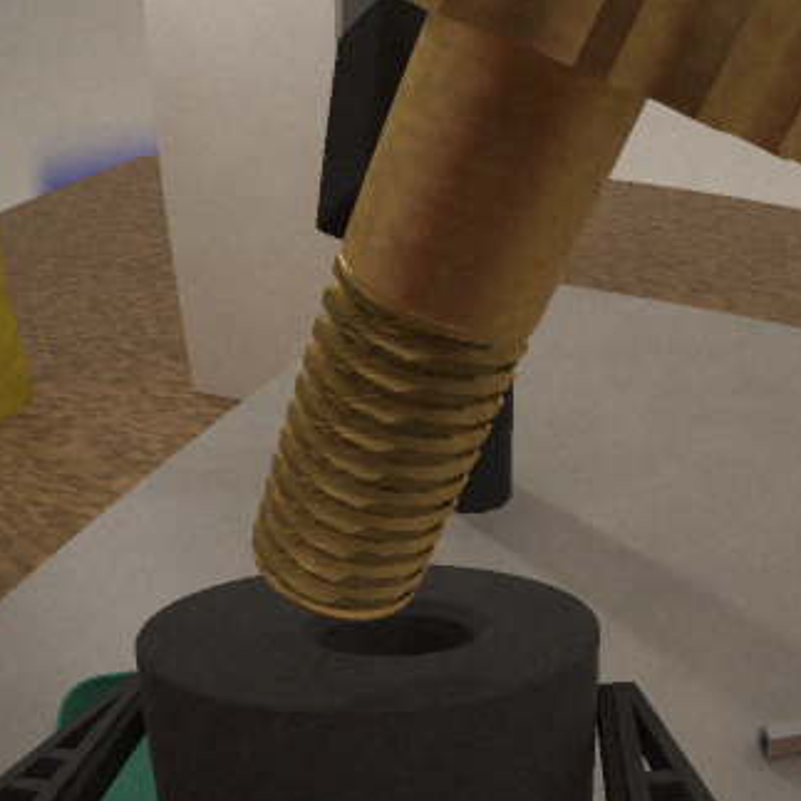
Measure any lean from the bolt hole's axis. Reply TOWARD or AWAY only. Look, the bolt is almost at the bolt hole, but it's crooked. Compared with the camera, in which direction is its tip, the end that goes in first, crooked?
AWAY
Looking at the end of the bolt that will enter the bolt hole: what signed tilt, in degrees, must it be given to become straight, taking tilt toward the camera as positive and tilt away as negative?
28°
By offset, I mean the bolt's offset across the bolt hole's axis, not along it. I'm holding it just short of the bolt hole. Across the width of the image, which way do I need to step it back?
To the right.
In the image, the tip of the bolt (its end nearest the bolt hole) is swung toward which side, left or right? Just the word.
left
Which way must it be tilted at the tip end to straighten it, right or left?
right
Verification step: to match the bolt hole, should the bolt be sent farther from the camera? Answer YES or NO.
YES
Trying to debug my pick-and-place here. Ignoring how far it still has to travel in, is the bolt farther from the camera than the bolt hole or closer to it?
Closer
